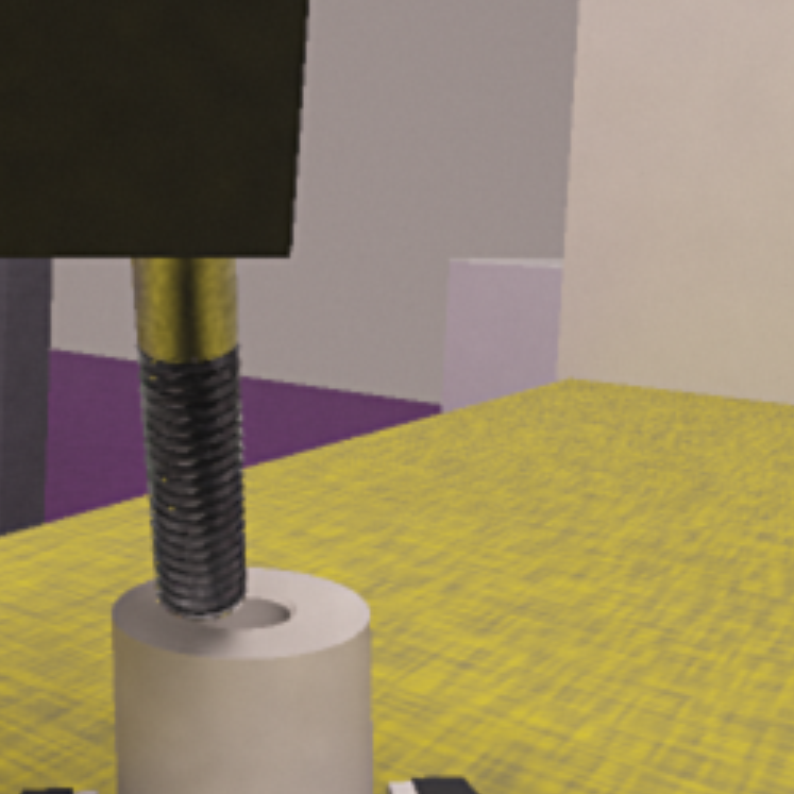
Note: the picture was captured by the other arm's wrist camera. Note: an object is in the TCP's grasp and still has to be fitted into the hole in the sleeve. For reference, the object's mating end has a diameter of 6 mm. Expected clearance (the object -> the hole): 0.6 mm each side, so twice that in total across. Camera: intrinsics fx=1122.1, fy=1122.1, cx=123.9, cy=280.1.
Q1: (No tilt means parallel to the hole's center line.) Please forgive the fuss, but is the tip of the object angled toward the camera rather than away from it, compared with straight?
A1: No
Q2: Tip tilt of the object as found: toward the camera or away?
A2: As found, the tip is tilted 21° away from the camera.
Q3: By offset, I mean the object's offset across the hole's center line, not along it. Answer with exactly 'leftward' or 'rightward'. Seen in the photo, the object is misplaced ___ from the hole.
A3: leftward
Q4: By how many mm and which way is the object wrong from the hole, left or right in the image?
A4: 2.5 mm left
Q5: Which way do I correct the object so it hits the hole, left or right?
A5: right
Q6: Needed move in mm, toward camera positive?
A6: -7.5 mm
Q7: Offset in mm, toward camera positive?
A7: 7.5 mm
